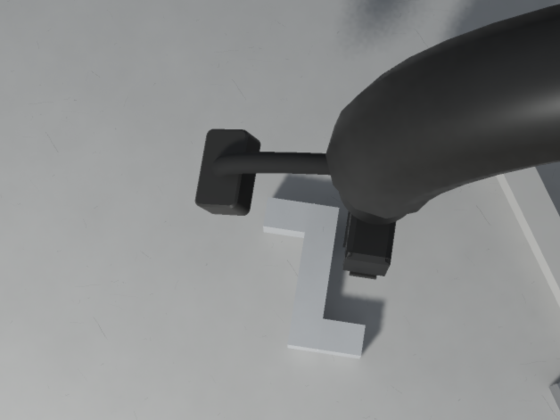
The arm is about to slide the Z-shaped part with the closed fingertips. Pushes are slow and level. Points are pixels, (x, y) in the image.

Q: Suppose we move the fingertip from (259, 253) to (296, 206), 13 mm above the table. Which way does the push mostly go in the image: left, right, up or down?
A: up

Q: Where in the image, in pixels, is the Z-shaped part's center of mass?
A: (313, 277)

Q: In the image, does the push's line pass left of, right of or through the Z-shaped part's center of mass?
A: Left of it

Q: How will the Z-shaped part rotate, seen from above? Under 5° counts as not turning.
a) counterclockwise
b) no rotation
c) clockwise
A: c
